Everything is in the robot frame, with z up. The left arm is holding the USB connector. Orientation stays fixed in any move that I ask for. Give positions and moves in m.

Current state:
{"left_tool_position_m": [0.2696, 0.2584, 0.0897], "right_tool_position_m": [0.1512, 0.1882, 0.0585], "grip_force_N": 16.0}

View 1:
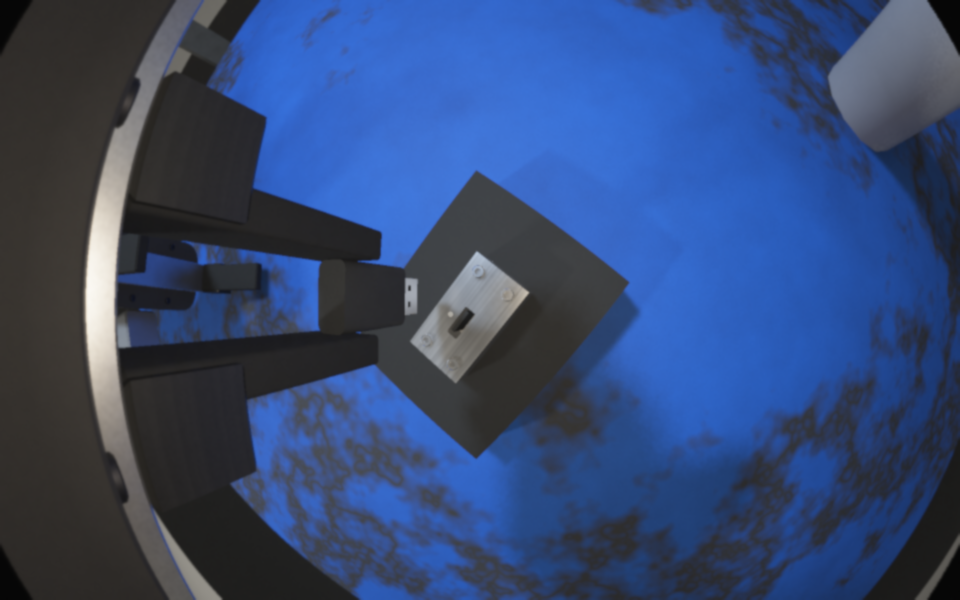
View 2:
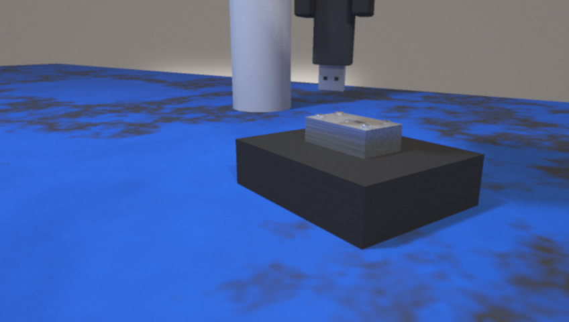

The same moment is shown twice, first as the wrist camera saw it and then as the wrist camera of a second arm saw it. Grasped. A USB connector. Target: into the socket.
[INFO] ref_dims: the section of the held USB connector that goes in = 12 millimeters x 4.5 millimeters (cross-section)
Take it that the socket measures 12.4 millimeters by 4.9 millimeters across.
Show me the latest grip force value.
16.0 N
